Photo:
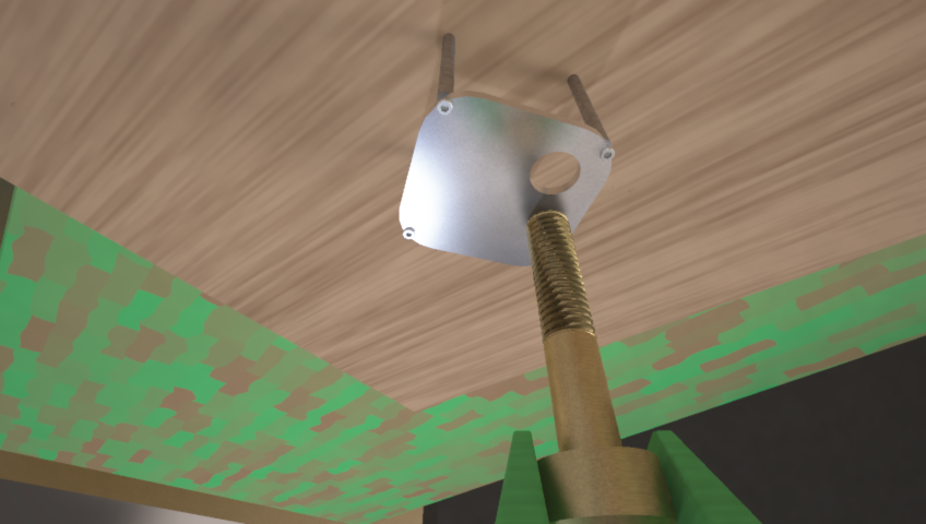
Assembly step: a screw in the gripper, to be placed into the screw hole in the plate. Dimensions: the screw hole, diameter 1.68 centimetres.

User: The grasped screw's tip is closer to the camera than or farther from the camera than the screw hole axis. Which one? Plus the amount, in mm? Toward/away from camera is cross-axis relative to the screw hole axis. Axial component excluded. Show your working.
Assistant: Tip at [547, 224], screw hole at [555, 173]
Gap along the axis ≈ 0.8 mm
Pushed straight in, it lands at [546, 223]
Its miss has a component of 45.6 px farther from the camera
Scale that way ≈ 2.23 px/mm
Offset = 45.6 / 2.23 = 20.4 mm
Answer: farther, 20.4 mm
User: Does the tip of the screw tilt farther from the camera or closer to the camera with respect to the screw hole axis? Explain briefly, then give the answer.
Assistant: If it were straight, the screw would be seen about 41° from end-on
It's seen about 46° from end-on
Its rear end leans 46 - 41 = 5° farther from the camera, so its tip points closer to the camera
Answer: closer
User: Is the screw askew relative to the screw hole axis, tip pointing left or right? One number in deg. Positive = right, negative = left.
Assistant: +1
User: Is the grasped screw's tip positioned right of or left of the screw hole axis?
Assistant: left
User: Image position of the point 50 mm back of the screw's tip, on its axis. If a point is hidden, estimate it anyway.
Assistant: [570, 345]
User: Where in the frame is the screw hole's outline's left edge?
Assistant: [530, 180]
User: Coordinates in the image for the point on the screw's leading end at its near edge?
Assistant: [543, 211]
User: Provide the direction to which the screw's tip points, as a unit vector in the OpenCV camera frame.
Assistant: [-0.01, -0.77, 0.64]
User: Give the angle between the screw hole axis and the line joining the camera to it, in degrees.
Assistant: 35°
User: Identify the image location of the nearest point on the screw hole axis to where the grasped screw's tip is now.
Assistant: [555, 175]
